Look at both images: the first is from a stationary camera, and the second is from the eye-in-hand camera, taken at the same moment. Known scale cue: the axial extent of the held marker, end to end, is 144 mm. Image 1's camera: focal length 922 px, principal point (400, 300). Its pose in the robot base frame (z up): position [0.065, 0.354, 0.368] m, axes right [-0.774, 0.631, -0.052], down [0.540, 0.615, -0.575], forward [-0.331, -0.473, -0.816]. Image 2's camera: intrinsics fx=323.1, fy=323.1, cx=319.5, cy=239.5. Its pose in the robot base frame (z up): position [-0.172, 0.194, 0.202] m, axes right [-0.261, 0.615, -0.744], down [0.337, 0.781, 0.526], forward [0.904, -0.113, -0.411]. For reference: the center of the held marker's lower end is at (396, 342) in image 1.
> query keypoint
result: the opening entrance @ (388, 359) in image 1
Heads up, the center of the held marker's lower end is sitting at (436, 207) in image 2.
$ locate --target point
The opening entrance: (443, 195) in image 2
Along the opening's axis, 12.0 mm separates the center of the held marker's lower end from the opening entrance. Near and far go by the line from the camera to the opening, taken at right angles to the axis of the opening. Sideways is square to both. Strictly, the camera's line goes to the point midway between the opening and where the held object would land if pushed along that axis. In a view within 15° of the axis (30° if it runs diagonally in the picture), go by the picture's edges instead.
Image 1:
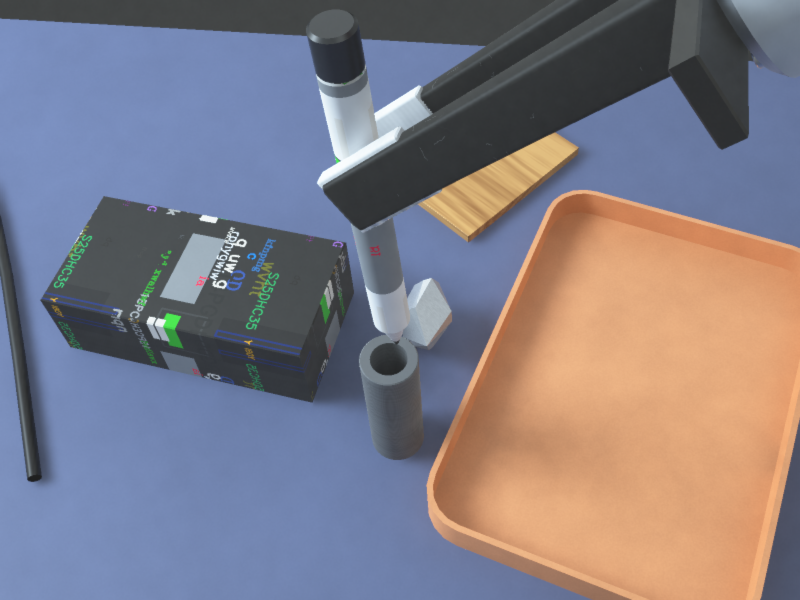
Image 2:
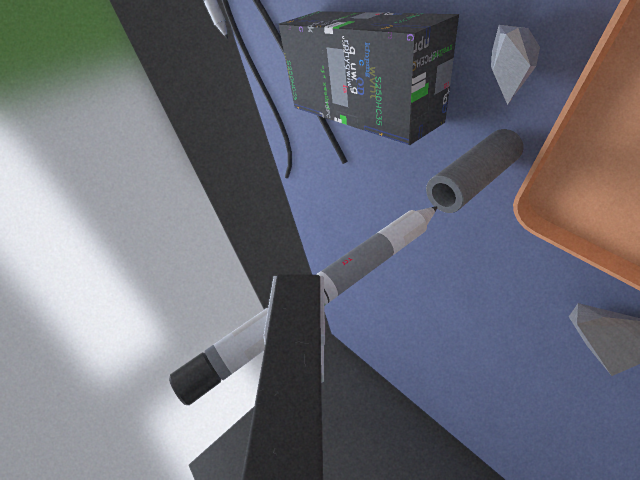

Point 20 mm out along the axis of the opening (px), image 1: (385, 330)
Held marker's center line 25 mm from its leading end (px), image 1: (388, 303)
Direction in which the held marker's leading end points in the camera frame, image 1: [0.11, 0.59, 0.80]
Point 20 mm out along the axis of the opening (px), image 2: (421, 213)
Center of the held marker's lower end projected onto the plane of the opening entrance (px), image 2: (449, 196)
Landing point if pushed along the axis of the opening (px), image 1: (398, 359)

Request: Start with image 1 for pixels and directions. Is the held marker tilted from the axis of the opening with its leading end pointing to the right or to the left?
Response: Right

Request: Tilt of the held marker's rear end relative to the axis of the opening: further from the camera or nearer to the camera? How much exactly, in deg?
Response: Further, 1 deg

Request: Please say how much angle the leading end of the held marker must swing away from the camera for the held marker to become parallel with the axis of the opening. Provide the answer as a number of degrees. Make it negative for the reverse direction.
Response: 1

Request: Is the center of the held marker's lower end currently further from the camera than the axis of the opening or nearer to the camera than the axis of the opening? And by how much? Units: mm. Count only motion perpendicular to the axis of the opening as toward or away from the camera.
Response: Nearer, 0.7 mm

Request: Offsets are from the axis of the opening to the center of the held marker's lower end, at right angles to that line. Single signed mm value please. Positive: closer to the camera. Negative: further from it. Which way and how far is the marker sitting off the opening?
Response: 0.7

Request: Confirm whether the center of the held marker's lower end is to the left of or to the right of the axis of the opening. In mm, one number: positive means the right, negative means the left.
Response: 3.7

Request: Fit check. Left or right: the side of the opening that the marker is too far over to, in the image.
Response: Right

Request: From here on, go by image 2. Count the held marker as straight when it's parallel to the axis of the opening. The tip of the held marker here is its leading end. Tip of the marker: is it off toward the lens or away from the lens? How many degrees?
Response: Toward the lens, 2°

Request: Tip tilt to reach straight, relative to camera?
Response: 2° away from the camera.

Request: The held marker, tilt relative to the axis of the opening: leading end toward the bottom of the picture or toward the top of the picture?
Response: Down
